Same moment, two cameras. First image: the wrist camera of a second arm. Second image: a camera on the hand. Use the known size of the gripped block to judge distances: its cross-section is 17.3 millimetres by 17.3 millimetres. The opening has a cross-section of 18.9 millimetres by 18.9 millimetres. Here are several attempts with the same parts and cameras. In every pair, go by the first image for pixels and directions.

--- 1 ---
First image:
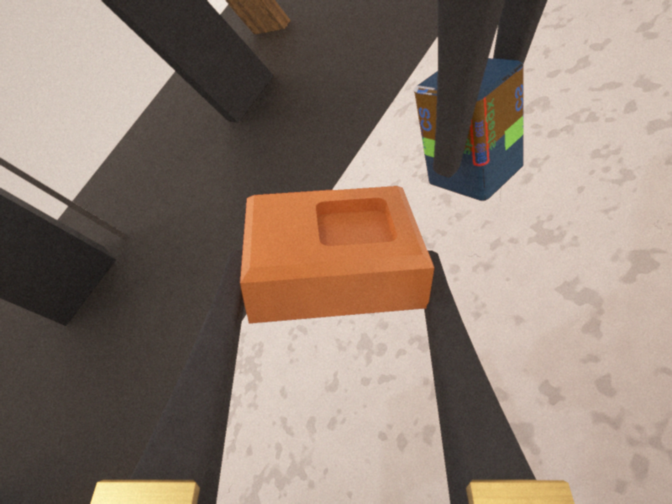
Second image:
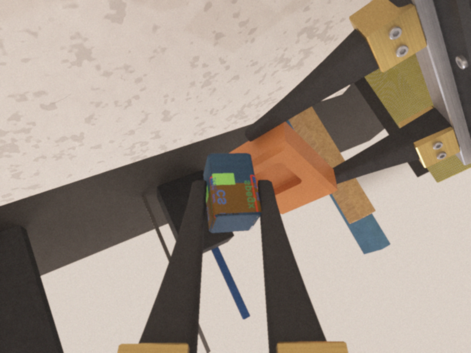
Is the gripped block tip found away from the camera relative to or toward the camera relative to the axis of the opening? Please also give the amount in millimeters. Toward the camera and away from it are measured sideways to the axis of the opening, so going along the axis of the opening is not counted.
11 mm away

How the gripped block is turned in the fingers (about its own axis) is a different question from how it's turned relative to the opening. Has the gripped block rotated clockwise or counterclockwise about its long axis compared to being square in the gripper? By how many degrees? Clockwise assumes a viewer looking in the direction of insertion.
11° clockwise

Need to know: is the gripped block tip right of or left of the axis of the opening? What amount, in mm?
28 mm right

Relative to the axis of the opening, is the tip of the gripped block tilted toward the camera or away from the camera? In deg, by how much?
4° away
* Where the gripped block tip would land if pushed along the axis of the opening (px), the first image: (469, 206)

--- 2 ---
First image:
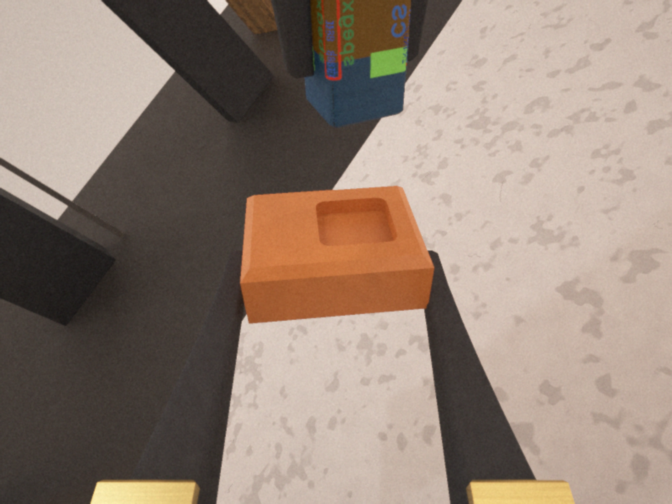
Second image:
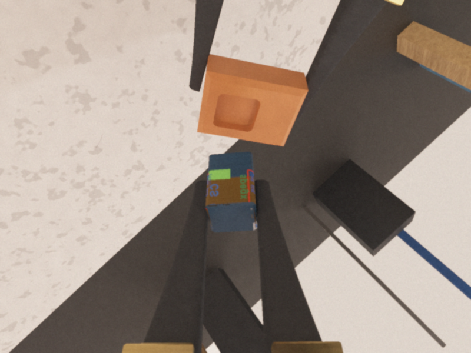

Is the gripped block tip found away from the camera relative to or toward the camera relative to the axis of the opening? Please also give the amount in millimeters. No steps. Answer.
6 mm away

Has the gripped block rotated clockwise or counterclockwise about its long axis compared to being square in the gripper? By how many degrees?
5° counterclockwise

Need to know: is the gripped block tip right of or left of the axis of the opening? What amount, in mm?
1 mm left

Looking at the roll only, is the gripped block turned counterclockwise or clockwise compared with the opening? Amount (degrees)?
17° counterclockwise

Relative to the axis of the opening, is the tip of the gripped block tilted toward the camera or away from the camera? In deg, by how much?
2° away
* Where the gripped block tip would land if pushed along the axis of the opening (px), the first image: (352, 207)

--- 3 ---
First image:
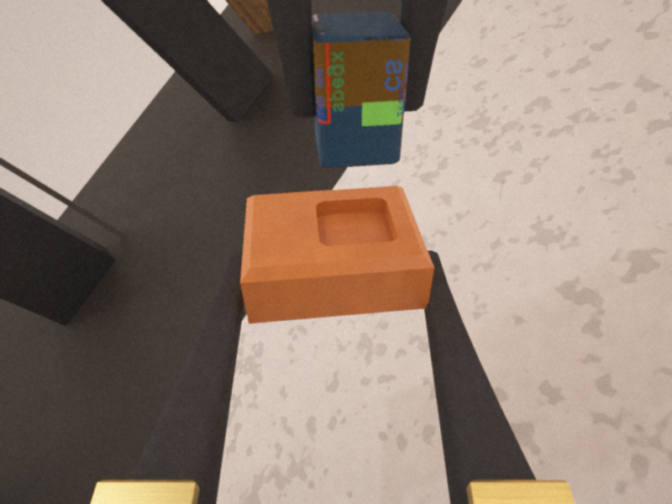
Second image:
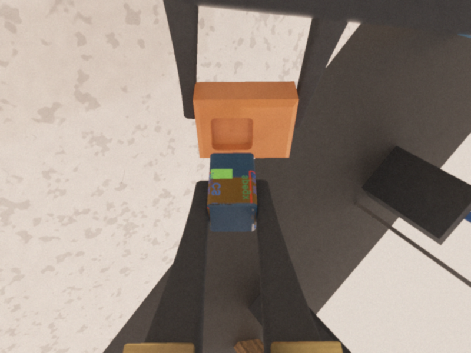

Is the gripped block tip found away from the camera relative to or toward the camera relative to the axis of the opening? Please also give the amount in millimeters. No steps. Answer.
0 mm

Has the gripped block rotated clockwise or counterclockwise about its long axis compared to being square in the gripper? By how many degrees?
0°

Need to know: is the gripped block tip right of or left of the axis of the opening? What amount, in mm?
0 mm

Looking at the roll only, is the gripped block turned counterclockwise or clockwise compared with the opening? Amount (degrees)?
0°

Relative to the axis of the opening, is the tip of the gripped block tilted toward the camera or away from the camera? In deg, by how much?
0°
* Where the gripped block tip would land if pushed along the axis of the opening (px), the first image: (354, 220)

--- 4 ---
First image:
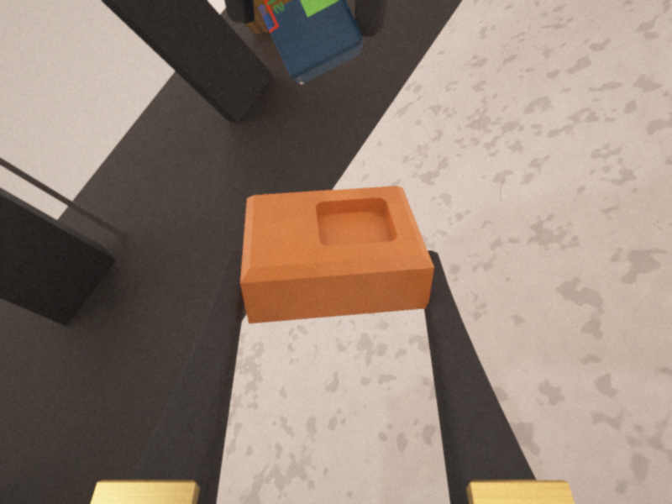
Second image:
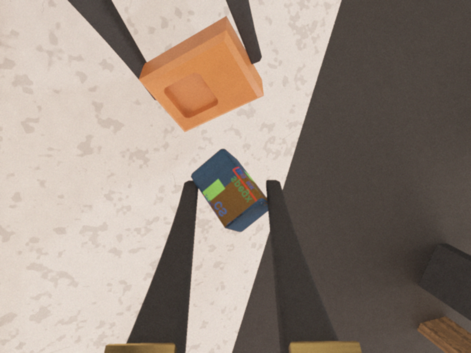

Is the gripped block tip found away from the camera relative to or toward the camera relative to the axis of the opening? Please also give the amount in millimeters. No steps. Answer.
14 mm away

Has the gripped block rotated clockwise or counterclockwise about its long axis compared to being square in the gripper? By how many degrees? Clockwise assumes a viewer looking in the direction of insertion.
25° counterclockwise

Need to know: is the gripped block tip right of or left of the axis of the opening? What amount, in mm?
6 mm left

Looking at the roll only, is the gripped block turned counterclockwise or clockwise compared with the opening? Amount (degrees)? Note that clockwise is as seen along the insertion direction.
1° clockwise

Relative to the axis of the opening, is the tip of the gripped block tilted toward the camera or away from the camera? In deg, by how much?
25° toward
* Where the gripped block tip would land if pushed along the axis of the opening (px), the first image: (332, 190)

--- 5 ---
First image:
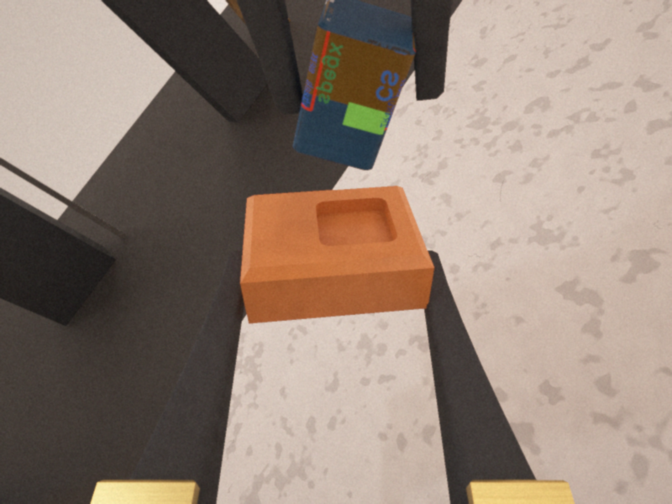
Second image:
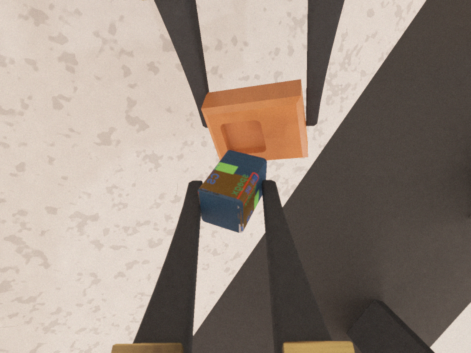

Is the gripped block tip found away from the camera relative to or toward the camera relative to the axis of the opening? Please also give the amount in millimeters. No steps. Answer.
2 mm toward

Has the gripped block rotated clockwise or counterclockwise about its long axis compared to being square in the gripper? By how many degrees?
1° counterclockwise

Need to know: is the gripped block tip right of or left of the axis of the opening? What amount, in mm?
4 mm left

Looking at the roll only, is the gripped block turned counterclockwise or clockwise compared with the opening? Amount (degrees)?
11° clockwise

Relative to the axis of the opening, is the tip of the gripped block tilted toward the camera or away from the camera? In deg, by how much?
6° away
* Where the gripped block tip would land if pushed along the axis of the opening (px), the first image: (337, 224)

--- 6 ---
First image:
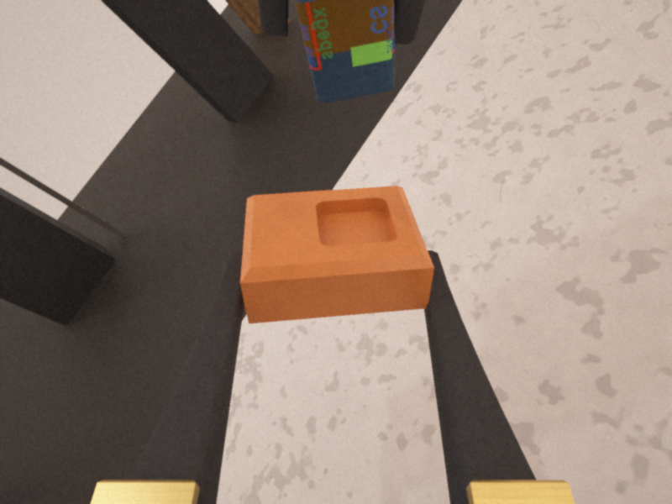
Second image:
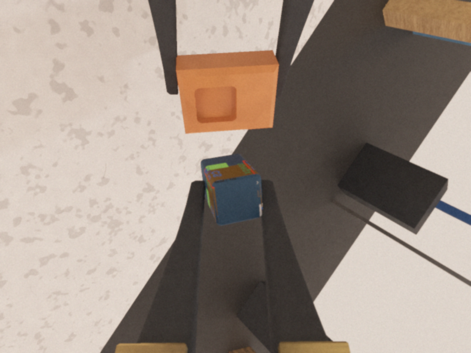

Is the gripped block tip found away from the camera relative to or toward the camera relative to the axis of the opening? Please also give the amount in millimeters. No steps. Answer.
12 mm away

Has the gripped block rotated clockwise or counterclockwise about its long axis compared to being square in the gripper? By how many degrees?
5° counterclockwise

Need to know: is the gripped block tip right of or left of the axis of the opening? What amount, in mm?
1 mm left

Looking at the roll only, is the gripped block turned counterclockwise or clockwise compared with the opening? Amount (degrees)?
0°

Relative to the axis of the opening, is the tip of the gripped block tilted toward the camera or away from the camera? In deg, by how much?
26° away
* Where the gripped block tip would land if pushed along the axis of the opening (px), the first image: (350, 193)
